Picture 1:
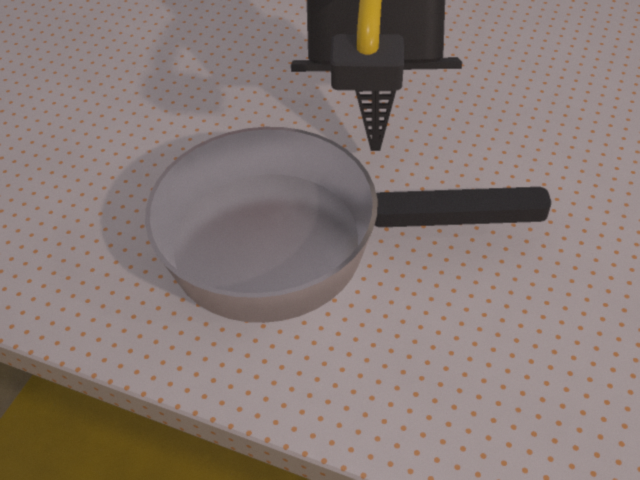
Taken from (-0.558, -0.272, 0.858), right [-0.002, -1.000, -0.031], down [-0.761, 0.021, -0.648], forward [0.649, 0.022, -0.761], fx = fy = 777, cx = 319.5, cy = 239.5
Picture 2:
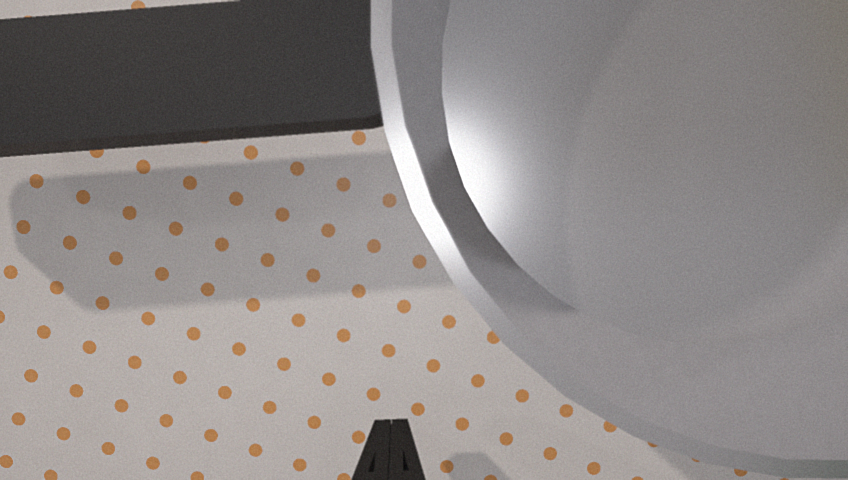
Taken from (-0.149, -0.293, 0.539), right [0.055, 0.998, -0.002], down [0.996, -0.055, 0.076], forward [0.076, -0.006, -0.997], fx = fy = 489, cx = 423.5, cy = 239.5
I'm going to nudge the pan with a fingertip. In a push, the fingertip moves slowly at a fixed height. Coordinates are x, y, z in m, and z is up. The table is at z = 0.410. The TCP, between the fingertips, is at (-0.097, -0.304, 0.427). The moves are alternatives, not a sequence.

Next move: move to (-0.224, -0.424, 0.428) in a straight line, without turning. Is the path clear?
No.

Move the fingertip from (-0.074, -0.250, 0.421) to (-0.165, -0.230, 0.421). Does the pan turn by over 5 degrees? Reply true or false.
false

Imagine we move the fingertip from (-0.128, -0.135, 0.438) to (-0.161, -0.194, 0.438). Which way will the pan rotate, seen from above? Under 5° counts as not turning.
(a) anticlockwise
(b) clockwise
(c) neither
c

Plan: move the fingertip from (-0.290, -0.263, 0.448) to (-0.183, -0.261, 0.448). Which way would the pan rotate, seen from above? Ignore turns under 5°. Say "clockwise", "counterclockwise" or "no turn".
counterclockwise

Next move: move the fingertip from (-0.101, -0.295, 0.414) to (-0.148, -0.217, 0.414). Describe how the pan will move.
It slides, and turns counterclockwise by about 25° (seen from above).

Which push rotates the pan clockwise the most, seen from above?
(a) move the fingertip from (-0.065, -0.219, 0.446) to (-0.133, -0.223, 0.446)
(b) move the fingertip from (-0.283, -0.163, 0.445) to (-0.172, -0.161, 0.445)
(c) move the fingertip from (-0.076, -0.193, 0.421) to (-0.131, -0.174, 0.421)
(b)

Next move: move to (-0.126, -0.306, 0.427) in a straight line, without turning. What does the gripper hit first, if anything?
Nothing

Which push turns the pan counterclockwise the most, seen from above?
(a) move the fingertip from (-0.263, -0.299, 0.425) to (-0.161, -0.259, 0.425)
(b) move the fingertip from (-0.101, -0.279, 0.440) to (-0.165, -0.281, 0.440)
(a)
